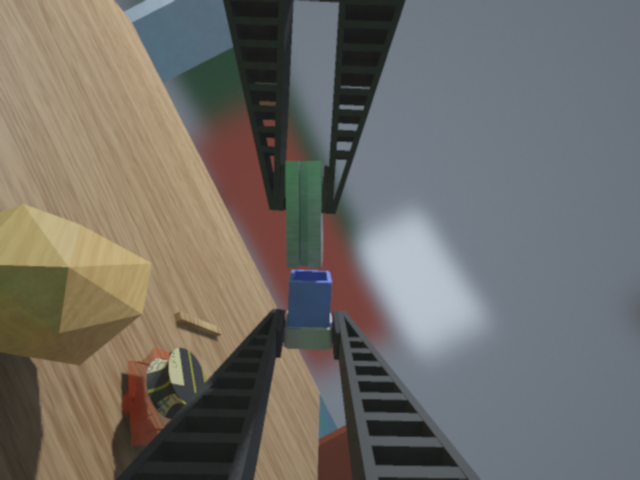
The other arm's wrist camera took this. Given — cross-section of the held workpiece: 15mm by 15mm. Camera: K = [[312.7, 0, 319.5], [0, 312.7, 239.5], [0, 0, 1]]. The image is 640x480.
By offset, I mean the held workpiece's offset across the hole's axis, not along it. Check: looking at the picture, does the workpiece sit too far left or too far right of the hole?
Too far left
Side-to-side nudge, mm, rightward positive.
2.5 mm
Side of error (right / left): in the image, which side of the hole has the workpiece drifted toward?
Left
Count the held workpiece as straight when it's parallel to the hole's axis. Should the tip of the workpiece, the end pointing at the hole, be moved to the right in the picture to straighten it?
No
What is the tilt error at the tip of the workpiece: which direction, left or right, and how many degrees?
Right, 2.1°
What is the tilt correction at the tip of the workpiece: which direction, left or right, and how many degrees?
Left, 2.1°
